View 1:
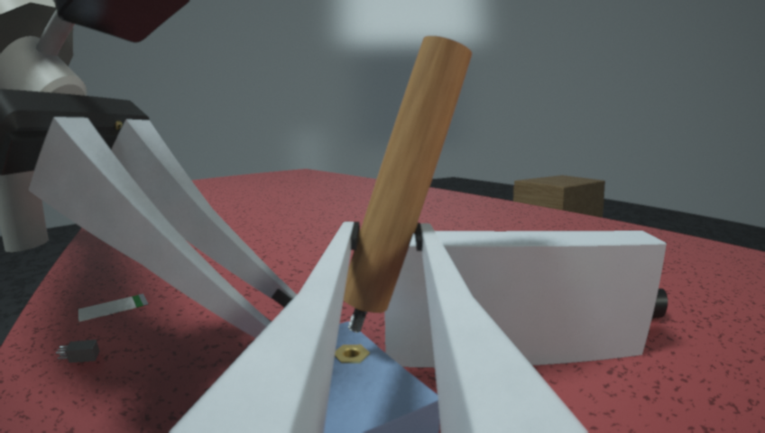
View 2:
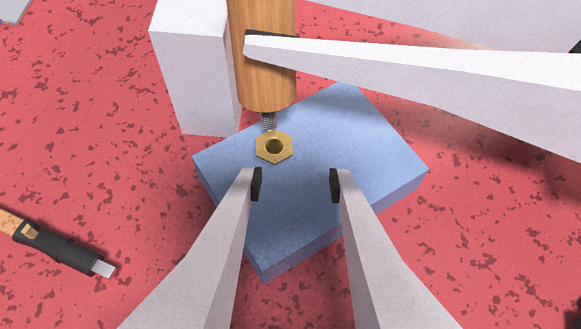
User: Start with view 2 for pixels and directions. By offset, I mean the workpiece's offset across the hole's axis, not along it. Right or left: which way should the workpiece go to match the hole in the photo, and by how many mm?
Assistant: Right, 1.8 mm

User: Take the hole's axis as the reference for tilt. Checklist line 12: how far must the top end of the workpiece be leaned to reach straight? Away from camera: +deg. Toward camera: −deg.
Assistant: -19°

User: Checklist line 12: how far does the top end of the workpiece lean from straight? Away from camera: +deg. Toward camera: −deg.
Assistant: 19°

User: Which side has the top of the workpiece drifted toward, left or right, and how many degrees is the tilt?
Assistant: Left, 2°

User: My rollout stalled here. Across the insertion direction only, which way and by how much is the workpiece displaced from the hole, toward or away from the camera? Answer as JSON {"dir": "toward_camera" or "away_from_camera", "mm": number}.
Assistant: {"dir": "away_from_camera", "mm": 1.8}

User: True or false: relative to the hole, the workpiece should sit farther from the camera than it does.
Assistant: False

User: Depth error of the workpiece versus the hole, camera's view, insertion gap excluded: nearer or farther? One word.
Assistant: farther
